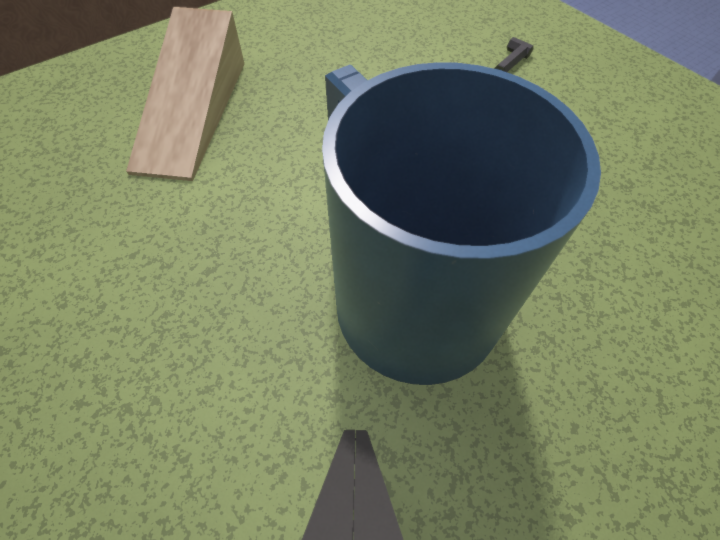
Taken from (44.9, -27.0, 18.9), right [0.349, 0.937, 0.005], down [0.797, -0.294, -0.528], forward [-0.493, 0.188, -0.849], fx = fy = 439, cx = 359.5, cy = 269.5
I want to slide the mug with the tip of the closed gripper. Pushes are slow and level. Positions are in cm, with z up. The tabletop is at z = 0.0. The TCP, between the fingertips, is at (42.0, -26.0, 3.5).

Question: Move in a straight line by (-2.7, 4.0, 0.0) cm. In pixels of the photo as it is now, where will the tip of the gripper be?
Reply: (429, 325)

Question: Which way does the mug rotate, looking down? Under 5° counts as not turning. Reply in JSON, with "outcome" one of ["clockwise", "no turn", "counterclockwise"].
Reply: {"outcome": "counterclockwise"}

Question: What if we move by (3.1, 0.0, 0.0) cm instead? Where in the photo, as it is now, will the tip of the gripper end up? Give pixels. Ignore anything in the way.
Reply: (390, 533)

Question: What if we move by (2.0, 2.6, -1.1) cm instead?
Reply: (445, 470)

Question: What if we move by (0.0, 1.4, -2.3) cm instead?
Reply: (390, 432)

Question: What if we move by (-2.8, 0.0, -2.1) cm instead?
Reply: (332, 377)

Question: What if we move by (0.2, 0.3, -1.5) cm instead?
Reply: (365, 445)
